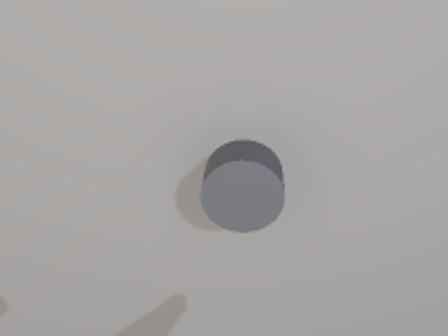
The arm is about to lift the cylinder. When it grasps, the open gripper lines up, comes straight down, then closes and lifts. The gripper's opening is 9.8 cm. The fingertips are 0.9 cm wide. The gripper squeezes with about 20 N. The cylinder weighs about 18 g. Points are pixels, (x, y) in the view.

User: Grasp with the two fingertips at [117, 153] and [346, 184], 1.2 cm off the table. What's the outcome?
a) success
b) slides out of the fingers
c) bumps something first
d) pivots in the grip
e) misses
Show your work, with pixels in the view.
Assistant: Way in: clear.
The fingers overlap it by 0.8 cm from their tips.
Width at the pads: 3.2 cm
Once gripped, the pads press on it about 25° from head-on.
Weight: about 18 g
Center of mass: [243, 186], 1.0 cm horizontally from the middle of where it's gripped
The pads can hold that.
Answer: a
